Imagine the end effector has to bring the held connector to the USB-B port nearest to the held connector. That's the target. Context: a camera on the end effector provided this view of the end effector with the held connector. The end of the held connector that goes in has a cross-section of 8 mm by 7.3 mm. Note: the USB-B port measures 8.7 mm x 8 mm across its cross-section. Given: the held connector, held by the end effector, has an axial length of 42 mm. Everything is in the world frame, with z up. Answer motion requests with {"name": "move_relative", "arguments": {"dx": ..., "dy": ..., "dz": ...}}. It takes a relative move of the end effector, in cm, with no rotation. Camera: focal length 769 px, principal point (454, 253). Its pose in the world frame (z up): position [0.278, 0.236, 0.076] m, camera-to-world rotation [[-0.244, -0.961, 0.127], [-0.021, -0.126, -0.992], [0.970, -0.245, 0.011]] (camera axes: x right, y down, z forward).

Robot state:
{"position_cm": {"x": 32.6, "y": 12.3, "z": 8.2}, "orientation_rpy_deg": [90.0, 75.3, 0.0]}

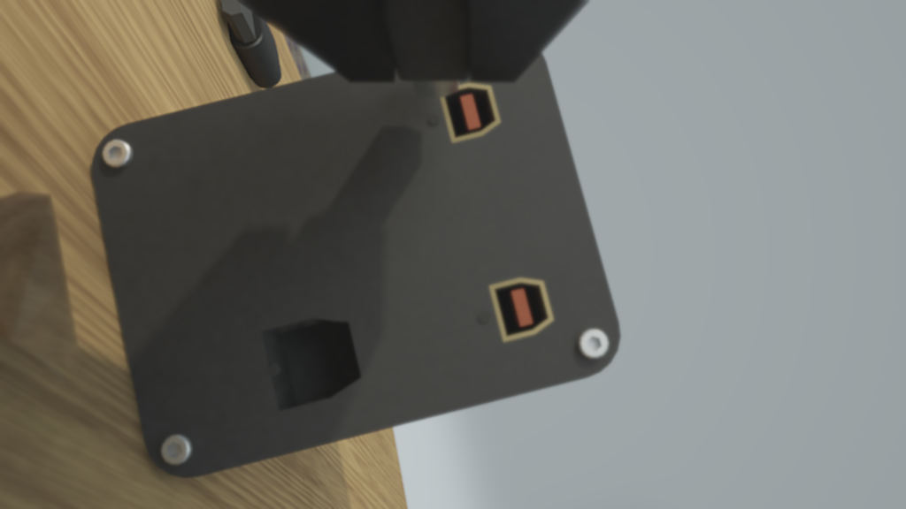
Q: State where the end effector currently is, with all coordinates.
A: {"x": 32.6, "y": 12.3, "z": 8.2}
